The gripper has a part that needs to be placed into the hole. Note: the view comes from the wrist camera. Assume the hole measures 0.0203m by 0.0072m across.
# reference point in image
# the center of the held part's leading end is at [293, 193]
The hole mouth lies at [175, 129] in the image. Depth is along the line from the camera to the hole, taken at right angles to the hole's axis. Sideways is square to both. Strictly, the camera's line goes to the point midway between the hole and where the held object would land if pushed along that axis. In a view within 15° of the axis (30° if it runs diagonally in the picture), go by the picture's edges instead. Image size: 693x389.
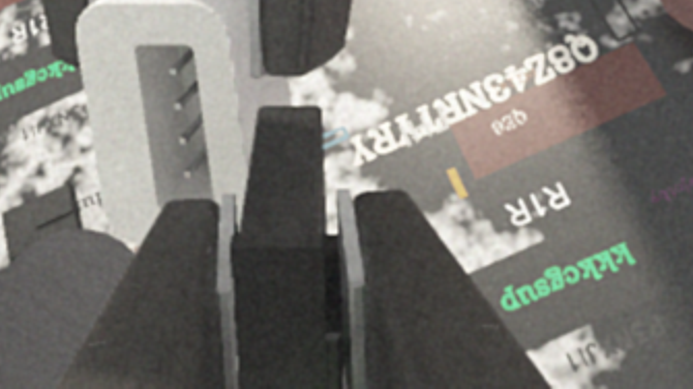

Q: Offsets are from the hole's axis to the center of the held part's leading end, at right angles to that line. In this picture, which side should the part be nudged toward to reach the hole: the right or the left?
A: It should be nudged toward the left.
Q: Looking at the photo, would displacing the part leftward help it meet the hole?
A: Yes
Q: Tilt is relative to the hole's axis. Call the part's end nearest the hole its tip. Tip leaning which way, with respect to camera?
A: Away from the camera.
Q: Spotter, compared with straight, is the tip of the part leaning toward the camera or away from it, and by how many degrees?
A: Away from the camera, 10°
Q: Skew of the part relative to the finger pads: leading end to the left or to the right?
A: right
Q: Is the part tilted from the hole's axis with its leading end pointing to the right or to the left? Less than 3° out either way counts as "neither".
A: left
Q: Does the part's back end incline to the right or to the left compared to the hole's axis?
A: right
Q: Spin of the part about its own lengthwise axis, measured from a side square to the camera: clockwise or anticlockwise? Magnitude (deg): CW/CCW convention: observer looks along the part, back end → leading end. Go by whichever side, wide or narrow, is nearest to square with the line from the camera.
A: anticlockwise, 6°
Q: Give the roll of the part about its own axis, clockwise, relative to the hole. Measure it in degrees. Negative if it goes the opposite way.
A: 4
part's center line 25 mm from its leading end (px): [283, 341]
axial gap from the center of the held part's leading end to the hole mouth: 5.6 mm
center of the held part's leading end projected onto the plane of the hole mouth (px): [309, 167]
